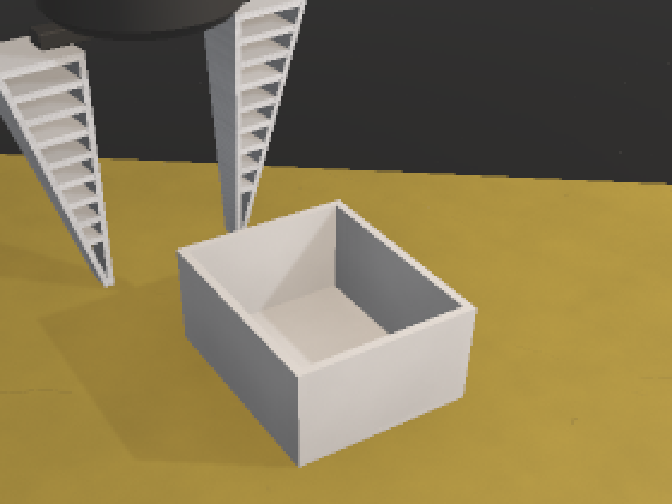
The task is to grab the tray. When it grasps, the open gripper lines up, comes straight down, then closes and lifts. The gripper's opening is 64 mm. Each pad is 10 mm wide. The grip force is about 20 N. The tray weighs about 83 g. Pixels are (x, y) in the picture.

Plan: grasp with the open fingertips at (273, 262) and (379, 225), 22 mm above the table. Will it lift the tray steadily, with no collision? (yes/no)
no
